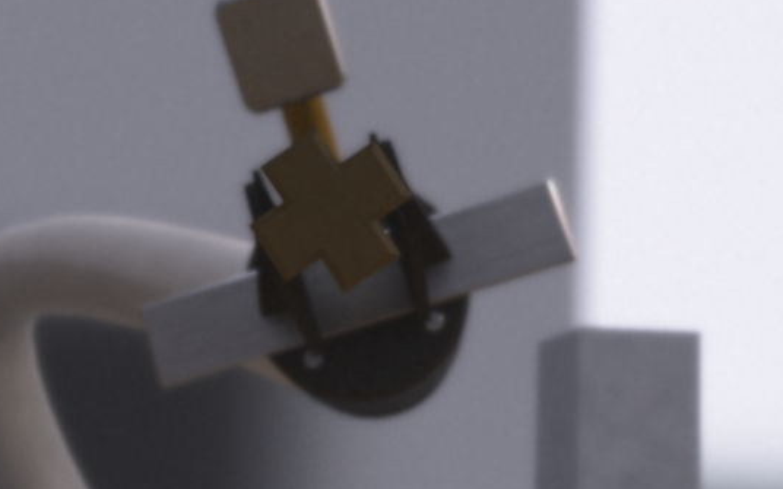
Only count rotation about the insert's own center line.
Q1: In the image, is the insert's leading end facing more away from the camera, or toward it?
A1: toward

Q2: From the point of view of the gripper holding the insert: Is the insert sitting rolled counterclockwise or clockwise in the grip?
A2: clockwise
